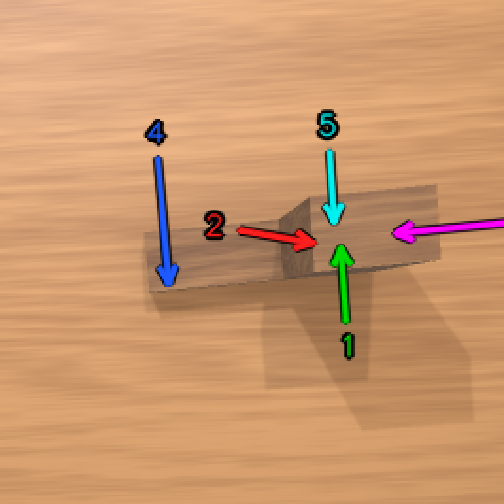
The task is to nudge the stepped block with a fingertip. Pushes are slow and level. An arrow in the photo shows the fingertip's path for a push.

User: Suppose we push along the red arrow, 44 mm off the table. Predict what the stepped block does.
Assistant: It slides along with almost no turn.
